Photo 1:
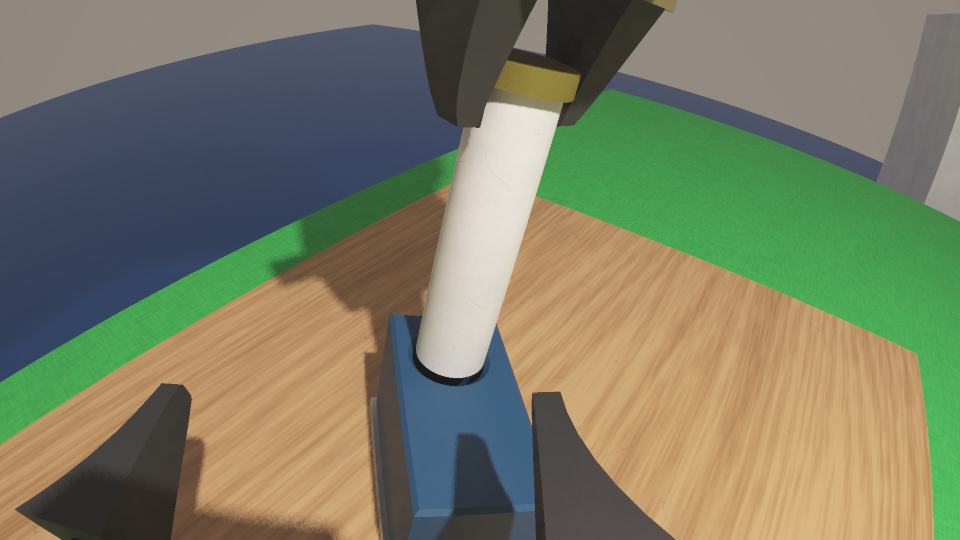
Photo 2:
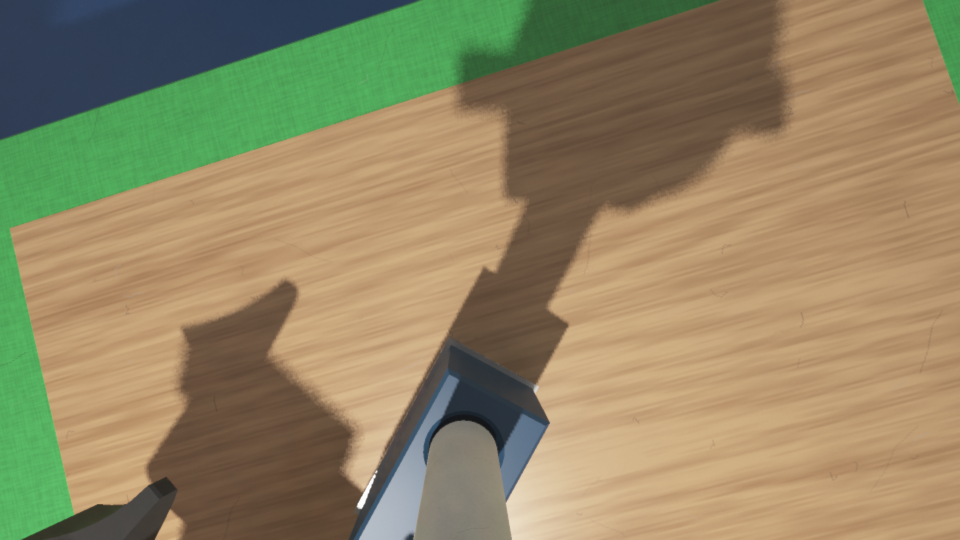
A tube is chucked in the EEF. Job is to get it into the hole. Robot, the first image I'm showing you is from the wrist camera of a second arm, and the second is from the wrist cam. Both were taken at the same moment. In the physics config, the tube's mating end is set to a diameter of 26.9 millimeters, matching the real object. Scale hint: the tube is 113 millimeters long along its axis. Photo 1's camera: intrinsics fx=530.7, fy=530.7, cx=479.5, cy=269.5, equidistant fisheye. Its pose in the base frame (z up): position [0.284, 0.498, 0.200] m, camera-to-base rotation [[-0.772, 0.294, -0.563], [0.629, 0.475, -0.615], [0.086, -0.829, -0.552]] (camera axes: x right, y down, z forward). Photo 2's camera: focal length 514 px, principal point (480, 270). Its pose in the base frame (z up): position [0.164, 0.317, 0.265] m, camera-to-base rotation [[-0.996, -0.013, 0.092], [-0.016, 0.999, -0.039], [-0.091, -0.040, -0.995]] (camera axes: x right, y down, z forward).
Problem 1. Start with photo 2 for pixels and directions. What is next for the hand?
It's lined up and straight, so guide it straight in.
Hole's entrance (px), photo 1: (449, 356)
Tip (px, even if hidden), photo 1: (449, 355)
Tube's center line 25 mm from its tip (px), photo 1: (463, 304)
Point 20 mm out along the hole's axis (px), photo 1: (459, 316)
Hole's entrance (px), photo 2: (464, 451)
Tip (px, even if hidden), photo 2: (463, 453)
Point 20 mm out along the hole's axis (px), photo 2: (464, 472)
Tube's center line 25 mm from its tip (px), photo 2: (463, 481)
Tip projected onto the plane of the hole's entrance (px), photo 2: (463, 452)
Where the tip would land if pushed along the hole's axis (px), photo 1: (449, 357)

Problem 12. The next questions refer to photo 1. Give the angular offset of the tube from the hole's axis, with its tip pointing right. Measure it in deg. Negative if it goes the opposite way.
0
